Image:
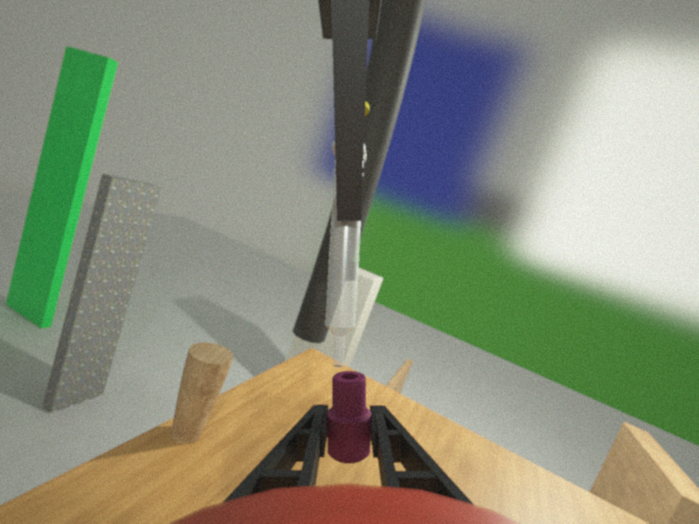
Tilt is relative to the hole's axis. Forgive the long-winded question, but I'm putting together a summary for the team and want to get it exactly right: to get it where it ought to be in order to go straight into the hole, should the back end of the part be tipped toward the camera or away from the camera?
Toward

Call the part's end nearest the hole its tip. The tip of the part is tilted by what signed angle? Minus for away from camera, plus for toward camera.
+7°

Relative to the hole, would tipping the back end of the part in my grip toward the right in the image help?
No

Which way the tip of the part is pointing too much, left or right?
It points too much to the left.

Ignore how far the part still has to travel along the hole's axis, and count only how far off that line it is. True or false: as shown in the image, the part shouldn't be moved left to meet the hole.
True

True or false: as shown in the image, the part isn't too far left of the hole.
False

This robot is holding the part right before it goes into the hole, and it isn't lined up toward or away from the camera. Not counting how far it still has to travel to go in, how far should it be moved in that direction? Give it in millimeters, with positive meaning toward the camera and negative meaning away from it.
+2.7 mm

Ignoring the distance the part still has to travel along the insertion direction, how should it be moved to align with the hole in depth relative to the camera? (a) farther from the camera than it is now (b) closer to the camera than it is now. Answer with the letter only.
b

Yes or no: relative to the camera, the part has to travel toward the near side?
Yes
